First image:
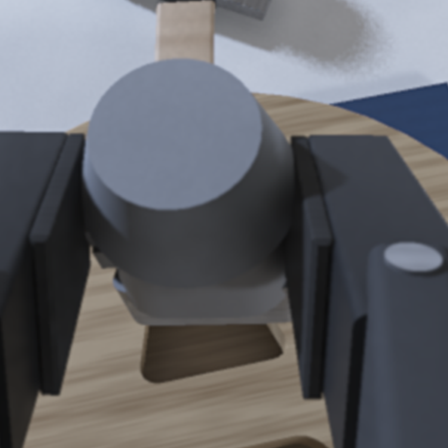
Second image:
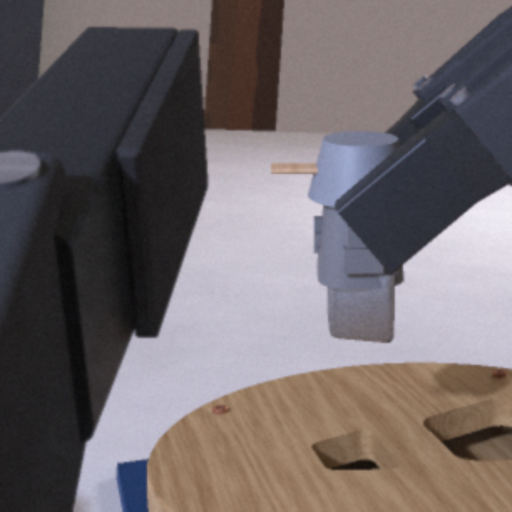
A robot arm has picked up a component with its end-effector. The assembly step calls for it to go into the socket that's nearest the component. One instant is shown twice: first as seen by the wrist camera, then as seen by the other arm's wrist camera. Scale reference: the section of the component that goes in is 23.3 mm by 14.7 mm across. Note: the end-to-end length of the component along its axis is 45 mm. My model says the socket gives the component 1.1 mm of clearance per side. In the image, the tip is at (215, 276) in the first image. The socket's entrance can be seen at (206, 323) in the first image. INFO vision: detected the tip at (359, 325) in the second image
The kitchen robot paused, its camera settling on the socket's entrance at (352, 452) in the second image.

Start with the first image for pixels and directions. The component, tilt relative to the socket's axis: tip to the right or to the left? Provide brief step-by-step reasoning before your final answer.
Tip at (215, 276)
30 mm back along its center line: (190, 190)
If it were straight, that would be at (218, 185)
The difference has a component of 27.9 px to the left
At about 8.65 px/mm, that's 27.9 / 8.65 = 3.2 mm
Its rear end leans asin(3.2 / 30) = 6° that way, so its tip points to the right
Final answer: Right
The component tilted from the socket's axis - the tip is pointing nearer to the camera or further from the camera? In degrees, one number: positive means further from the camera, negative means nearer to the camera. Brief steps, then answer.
Tip at (215, 276)
30 mm back along its center line: (190, 190)
If it were straight, that would be at (218, 185)
The difference has a component of 5.5 px nearer to the camera
At about 7.77 px/mm, that's 5.5 / 7.77 = 0.7 mm
Its rear end leans asin(0.7 / 30) = 1° that way, so its tip points further from the camera
Final answer: +1
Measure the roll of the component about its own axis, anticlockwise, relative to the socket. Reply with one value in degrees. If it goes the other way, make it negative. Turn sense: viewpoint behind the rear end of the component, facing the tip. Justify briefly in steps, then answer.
Across its tip, its midline runs from (140, 278) to (291, 274)
Matched to the socket, that would run from (142, 294) to (288, 258)
So it's rolled about 13° clockwise
Final answer: -13
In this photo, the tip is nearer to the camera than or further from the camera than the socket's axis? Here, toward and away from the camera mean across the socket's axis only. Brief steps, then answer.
The first image: tip at (215, 276), socket at (206, 323)
The second image: tip at (359, 325), socket at (352, 452)
Let g be the gap along the axis, d the offset away from the first image's camera, and s the offset to the right in the first image
s ≈ 1.2 mm
In the first image it looks 6.7 mm out along the axis: 0.3 g + 0.95 d - 0.01 s = 6.7
In the second image it looks 27.8 mm out along the axis: 0.93 g - 0.01 d + 0.36 s = 27.8
Solving: g = 29.4 mm, d = -2.2 mm
Final answer: Nearer
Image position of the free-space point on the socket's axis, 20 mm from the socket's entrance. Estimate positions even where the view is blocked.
(207, 283)
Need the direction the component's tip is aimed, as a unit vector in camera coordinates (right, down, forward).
[0.12, 0.47, 0.88]
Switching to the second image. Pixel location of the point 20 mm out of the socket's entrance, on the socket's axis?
(350, 366)
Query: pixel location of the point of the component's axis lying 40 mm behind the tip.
(360, 158)
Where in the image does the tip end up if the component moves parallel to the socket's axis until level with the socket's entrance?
(362, 449)
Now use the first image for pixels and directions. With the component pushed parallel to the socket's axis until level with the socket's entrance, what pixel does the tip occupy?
(213, 336)
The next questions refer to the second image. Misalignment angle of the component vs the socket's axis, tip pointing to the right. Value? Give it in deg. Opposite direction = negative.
-2
